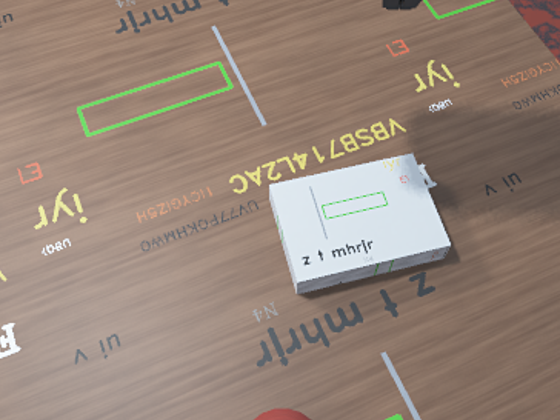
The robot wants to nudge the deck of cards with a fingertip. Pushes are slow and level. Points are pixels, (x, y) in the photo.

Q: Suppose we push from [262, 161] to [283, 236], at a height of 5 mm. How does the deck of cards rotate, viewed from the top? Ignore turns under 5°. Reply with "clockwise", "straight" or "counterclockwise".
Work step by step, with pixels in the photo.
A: In the photo, it goes mostly down.
The center of mass is at [356, 221].
The push's line passes left of the center of mass.
Pushing down, left of the center of mass, turns it counterclockwise.
Answer: counterclockwise
